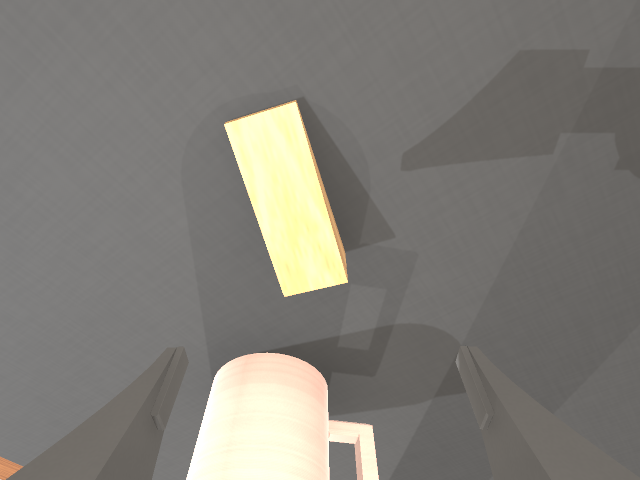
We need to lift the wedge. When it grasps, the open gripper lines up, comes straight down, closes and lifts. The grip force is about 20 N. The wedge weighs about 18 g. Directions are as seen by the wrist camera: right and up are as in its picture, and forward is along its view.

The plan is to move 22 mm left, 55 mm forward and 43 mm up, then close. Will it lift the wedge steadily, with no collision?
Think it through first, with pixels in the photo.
Open fingertips: (182, 219) and (362, 218)
Their height above the table: 6 mm
Way in: clear.
The fingers overlap it by 12 mm from their tips.
Width at the pads: 31 mm
Once gripped, the pads press on it about 10° from head-on.
Weight: about 18 g
Center of mass: (297, 221), 1 mm horizontally from the middle of where it's gripped
The pads can hold that.
Answer: Yes
